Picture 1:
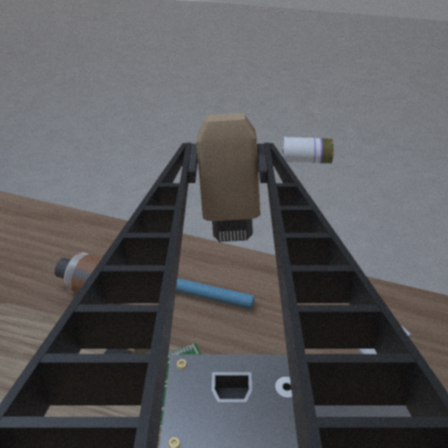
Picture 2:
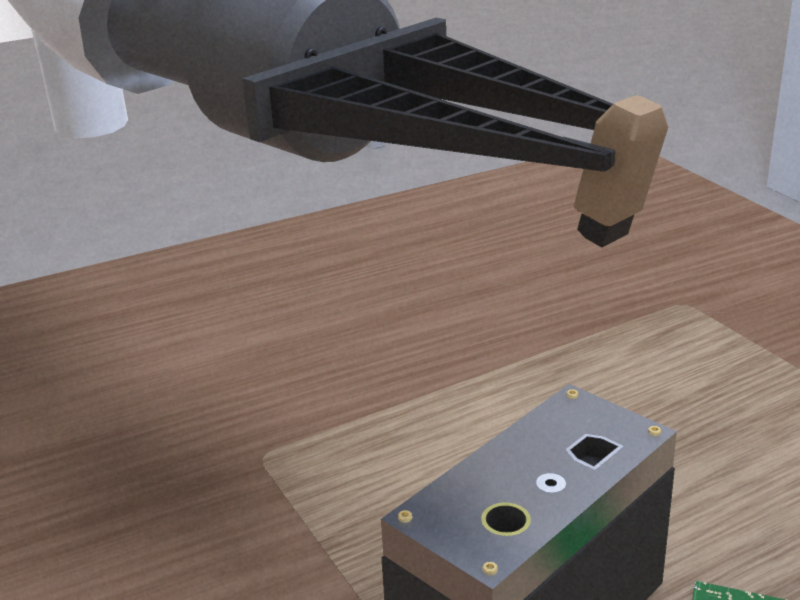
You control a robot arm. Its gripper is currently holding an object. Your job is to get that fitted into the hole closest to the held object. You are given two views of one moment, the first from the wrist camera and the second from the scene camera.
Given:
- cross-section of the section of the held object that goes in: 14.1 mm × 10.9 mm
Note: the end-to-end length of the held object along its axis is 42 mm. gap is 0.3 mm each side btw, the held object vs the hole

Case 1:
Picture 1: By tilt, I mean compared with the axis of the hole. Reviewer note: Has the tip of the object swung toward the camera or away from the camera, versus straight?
The tip has swung 11.4° toward the camera.
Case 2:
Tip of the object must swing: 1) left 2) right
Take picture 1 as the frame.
1
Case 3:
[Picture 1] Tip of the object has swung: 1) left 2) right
2
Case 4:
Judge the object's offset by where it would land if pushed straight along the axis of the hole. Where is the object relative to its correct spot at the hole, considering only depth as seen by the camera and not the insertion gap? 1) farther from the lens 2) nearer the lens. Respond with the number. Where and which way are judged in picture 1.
2
